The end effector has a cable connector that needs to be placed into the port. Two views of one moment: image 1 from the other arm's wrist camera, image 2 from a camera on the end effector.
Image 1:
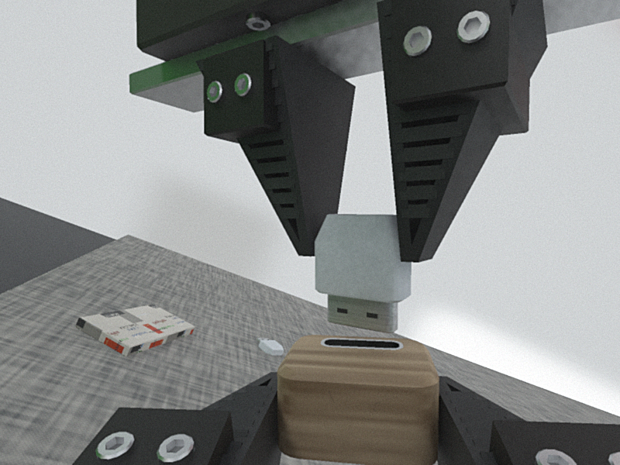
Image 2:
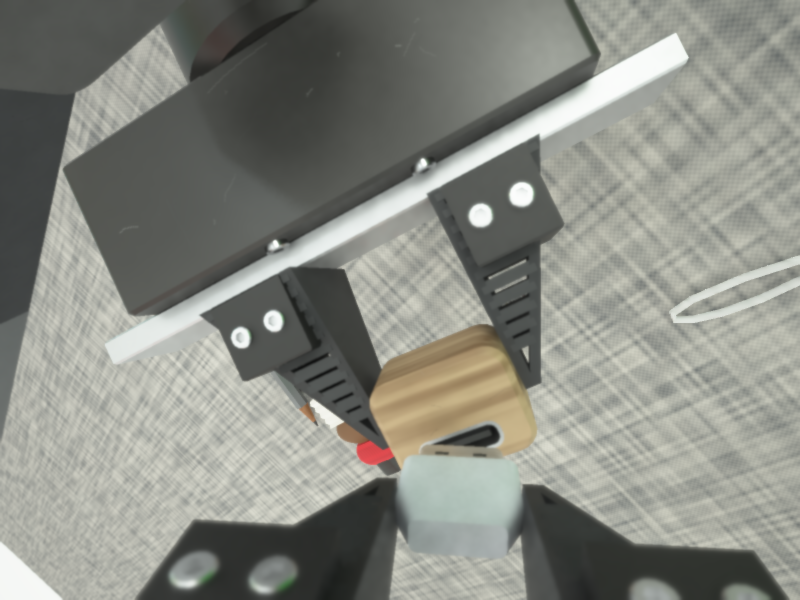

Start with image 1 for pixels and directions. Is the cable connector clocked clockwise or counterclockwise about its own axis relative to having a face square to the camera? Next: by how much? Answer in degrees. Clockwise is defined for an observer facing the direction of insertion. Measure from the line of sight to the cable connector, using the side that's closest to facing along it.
Clockwise, 26 degrees
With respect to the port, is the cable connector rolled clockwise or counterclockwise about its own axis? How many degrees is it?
Clockwise, 24 degrees
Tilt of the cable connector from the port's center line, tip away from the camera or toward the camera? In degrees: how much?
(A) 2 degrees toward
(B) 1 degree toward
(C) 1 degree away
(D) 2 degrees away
D
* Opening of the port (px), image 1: [361, 343]
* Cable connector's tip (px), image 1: [361, 325]
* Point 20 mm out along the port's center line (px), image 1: [361, 253]
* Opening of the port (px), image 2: [461, 444]
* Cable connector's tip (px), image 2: [461, 455]
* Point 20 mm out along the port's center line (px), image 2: [459, 507]
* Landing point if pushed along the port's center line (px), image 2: [461, 444]
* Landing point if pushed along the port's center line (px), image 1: [361, 343]
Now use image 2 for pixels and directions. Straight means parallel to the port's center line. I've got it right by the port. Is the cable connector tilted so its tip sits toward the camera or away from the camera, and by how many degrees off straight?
Tip away from the camera, 2°
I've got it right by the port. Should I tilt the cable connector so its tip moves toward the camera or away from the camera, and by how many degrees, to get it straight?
Tip toward the camera, 2°
